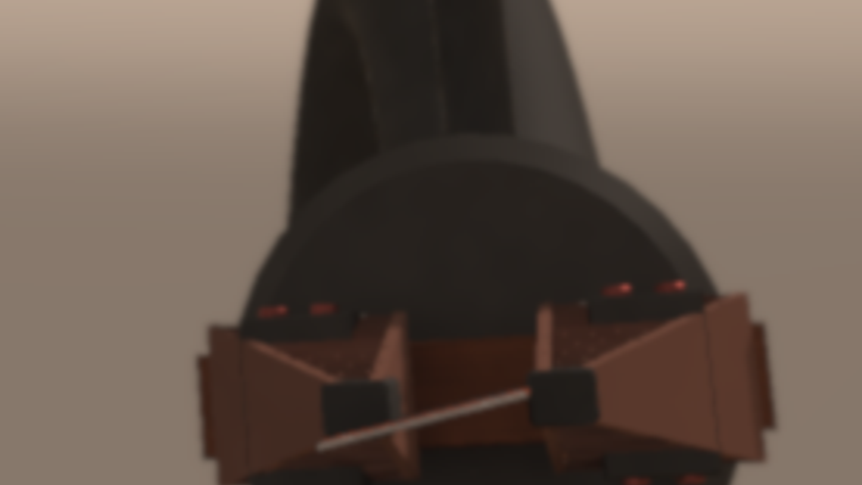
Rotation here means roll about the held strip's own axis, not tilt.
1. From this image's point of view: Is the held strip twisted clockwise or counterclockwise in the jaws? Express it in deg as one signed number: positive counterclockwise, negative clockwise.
11
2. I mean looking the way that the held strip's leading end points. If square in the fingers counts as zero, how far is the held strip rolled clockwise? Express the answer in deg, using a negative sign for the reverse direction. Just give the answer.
11
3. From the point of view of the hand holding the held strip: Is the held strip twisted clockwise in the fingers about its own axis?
yes
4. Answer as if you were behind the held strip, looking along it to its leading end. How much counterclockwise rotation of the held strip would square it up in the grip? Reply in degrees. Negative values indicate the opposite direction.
11
